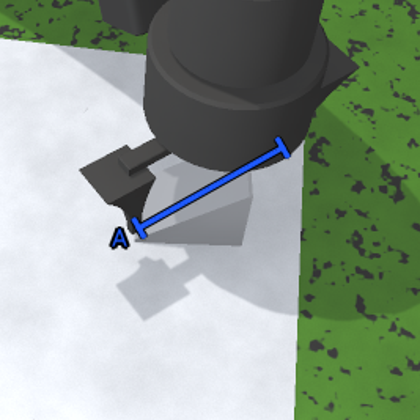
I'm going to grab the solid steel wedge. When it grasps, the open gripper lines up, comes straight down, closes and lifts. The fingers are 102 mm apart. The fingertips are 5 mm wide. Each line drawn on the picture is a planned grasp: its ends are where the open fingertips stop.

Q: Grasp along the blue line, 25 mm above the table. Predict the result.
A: It slips out of the fingers as they lift.
